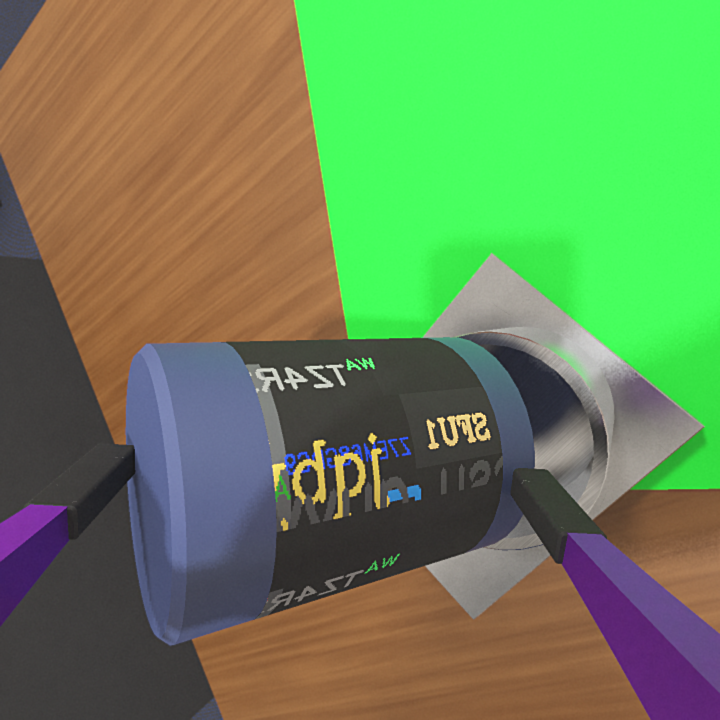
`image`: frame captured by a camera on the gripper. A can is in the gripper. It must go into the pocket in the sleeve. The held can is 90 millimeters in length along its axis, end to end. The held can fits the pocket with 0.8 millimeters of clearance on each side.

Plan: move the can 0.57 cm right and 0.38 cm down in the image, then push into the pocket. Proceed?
Not yet. Swing the can's tail end 31 degrees right, pivoting on its leading end. Then make that move, and slide it straight in.
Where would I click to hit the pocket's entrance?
(486, 442)
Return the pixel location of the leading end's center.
(456, 439)
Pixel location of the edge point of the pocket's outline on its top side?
(488, 344)
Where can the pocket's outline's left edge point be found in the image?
(396, 431)
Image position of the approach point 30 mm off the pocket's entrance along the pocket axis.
(460, 466)
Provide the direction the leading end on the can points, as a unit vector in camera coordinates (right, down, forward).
[0.85, -0.04, 0.52]
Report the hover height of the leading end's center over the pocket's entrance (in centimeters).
1.56 cm
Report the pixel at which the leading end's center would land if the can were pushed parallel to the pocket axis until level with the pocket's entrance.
(469, 429)
